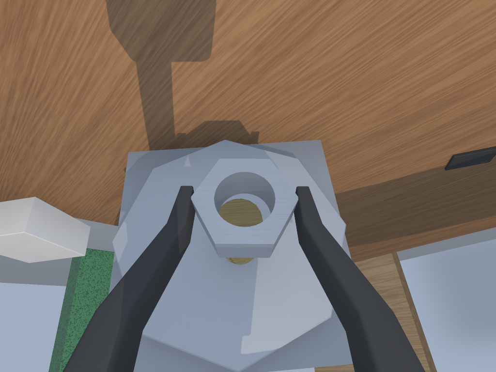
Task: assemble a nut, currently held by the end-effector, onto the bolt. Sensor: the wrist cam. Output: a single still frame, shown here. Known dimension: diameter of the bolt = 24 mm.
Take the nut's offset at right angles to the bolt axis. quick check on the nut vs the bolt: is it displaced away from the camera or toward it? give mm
toward the camera, 1 mm

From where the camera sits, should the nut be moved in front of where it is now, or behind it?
behind

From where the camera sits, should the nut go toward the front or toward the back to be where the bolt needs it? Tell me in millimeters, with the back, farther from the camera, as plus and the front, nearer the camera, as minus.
+1 mm

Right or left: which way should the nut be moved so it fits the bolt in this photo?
left
